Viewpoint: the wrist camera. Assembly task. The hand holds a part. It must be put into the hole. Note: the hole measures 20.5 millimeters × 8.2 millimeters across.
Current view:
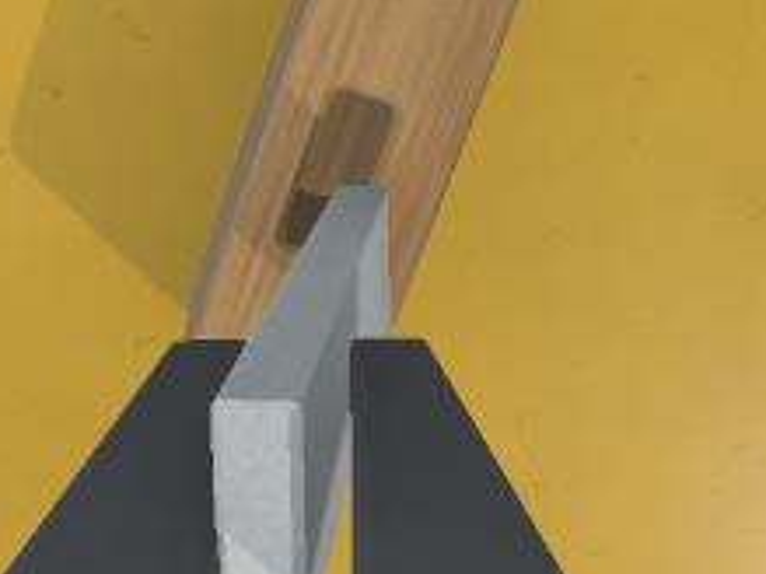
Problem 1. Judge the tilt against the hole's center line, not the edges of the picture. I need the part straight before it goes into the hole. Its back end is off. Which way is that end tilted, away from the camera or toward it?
Toward the camera.

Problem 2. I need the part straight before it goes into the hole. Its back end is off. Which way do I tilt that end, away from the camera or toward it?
Away from the camera.

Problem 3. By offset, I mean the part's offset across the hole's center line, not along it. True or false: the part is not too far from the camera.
False

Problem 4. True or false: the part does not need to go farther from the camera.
True

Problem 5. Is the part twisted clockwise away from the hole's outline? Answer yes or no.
No

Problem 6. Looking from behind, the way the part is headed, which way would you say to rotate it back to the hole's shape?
Clockwise.

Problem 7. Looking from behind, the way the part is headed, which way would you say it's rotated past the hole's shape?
Counterclockwise.

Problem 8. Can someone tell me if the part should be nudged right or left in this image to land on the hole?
It should be nudged left.

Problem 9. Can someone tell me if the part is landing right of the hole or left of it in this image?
It's landing right of it.

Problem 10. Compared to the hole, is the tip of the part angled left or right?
Right.
